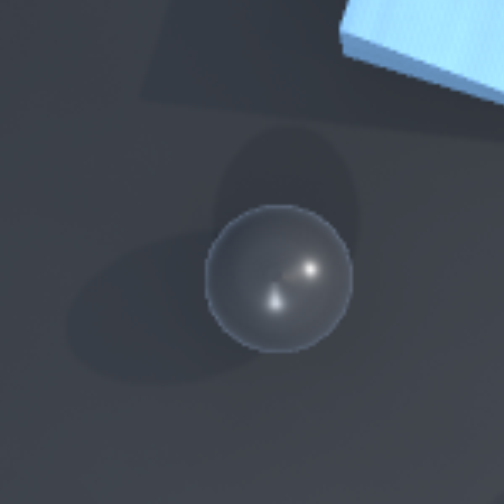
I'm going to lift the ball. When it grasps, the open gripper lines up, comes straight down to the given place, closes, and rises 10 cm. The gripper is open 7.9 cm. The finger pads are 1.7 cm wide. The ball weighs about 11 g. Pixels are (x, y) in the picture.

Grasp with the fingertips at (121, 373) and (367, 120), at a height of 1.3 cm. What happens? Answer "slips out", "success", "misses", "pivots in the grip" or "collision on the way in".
success
